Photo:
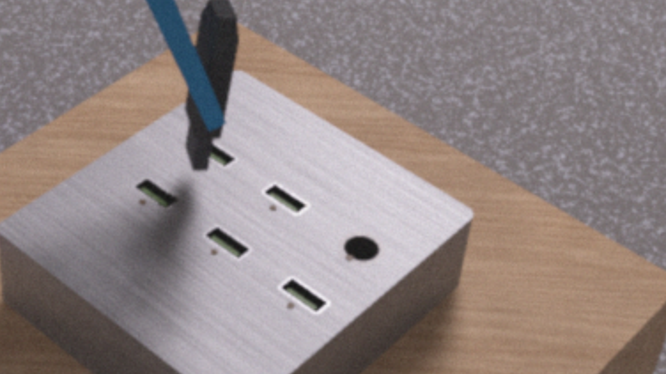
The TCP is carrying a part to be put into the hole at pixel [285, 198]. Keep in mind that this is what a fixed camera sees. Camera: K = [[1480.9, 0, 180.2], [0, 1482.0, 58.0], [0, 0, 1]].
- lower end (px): (196, 158)
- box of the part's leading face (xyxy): [184, 146, 208, 171]
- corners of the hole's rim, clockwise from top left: (262, 192), (274, 183), (308, 205), (296, 214)
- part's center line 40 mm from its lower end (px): (217, 37)
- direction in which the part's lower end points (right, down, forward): [-0.14, 0.85, 0.50]
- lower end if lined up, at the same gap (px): (287, 180)
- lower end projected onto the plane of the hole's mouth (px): (195, 176)
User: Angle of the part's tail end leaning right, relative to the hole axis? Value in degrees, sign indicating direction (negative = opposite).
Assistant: 6
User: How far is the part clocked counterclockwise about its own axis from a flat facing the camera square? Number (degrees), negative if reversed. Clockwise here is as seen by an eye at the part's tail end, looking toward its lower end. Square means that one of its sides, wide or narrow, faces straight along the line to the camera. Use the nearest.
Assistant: 17
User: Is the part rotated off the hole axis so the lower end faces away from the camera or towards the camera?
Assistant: towards
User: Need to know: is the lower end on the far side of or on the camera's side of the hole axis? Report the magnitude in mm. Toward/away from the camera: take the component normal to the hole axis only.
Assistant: far side, 7 mm
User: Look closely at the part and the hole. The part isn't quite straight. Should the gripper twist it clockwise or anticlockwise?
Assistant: anticlockwise
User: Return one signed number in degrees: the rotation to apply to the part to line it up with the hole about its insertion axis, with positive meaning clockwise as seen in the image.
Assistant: -36
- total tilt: 10°
